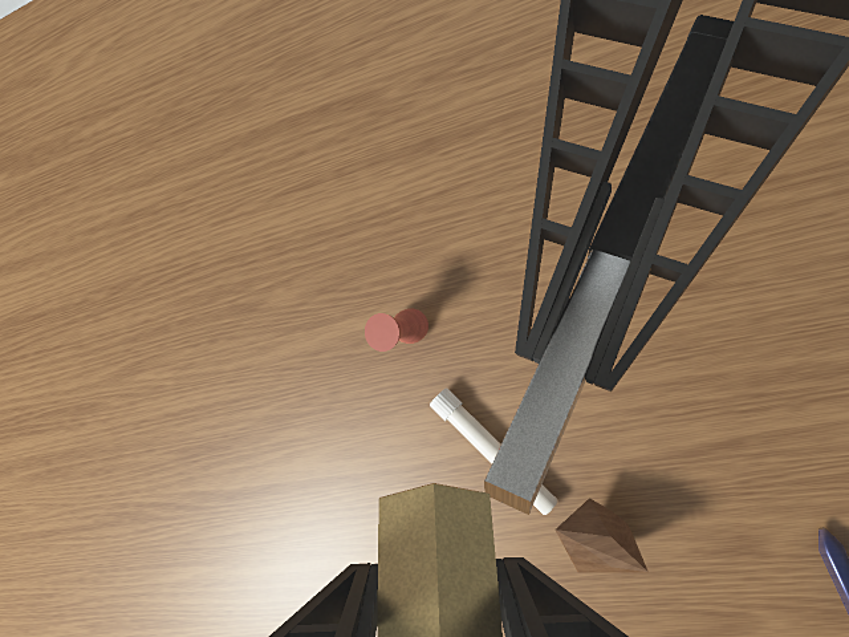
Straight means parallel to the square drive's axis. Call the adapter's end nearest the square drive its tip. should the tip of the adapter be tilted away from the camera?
no
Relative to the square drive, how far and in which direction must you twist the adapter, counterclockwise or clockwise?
Twist it 3.0° counterclockwise.
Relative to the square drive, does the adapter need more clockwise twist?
No.
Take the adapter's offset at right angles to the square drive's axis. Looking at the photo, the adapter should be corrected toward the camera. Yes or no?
No
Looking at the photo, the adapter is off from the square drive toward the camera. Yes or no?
Yes
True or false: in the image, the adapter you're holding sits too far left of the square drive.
True
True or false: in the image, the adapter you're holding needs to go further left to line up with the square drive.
False
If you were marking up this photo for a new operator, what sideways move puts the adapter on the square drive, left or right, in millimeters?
Right, 11.5 mm
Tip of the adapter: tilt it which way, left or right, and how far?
27.9° to the right
